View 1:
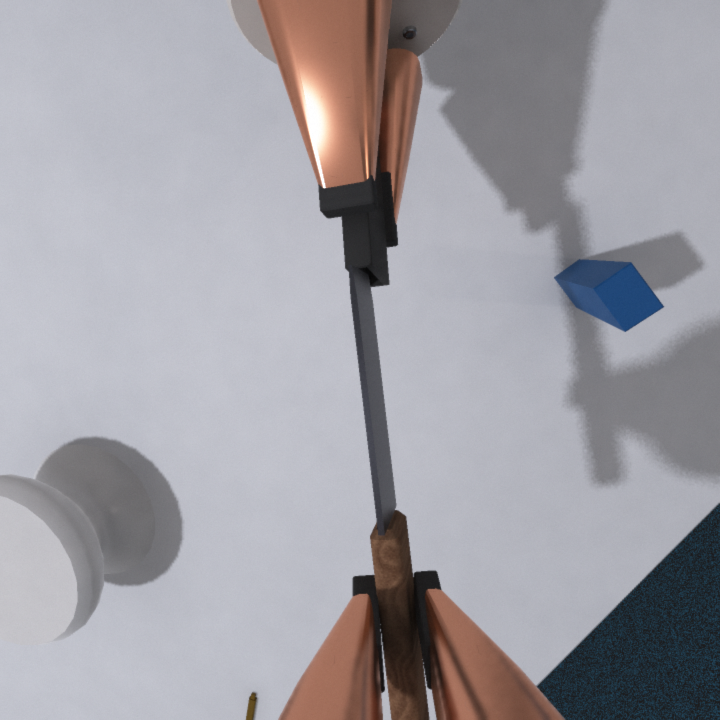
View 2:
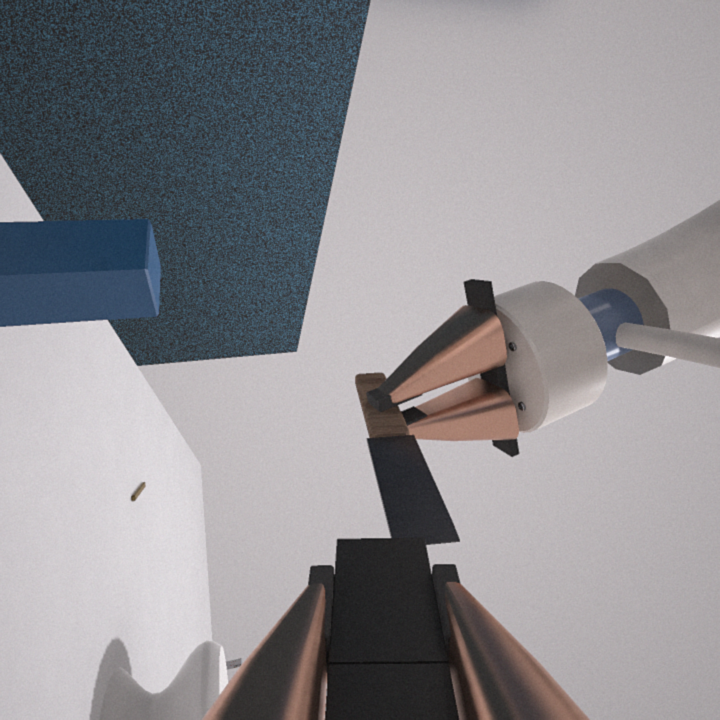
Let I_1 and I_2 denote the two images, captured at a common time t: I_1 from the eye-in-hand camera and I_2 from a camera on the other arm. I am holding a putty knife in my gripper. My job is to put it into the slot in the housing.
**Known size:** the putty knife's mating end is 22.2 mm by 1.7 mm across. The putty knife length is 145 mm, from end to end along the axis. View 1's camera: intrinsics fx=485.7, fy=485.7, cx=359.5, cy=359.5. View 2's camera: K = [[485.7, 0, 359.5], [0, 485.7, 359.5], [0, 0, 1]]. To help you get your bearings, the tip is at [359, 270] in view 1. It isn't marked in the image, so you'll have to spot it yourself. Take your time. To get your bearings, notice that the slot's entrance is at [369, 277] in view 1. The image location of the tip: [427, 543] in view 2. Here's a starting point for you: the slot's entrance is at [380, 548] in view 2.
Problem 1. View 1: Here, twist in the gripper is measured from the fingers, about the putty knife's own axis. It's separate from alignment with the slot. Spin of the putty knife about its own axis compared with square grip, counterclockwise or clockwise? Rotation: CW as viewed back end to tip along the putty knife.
Counterclockwise

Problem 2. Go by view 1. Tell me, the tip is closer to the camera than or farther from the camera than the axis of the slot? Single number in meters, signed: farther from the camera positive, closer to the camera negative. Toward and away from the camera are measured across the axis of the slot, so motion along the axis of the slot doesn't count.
-0.0149

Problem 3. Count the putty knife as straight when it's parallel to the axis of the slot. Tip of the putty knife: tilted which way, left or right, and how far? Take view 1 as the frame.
2° to the left

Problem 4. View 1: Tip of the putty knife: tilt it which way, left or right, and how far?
2° to the right

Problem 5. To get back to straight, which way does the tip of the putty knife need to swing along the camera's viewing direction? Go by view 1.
Away from the camera

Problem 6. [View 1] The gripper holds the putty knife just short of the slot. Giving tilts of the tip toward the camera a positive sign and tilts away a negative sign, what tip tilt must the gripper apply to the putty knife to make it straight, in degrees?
-6°
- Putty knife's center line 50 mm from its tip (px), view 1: [379, 446]
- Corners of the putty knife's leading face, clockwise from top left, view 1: [348, 265], [351, 264], [368, 274], [365, 274]
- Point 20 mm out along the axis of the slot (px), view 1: [374, 341]
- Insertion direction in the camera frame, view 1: [-0.07, -1.00, 0.07]
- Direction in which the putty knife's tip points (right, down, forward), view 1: [-0.12, -0.99, -0.03]
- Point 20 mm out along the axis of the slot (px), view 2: [378, 510]
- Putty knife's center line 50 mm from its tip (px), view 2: [398, 462]
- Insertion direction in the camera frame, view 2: [0.00, 0.32, -0.95]
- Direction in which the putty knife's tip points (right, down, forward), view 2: [0.11, 0.34, -0.94]
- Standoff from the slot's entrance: 0.0014 m
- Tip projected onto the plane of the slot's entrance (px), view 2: [427, 546]
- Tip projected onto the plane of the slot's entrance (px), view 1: [358, 265]

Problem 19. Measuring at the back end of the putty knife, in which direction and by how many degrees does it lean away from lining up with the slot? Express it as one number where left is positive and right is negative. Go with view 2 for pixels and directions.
+6°

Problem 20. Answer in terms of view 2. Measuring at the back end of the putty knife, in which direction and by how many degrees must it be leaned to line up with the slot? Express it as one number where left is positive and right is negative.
-6°

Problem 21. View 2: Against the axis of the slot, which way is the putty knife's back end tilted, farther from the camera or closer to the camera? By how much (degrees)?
Closer, 2°
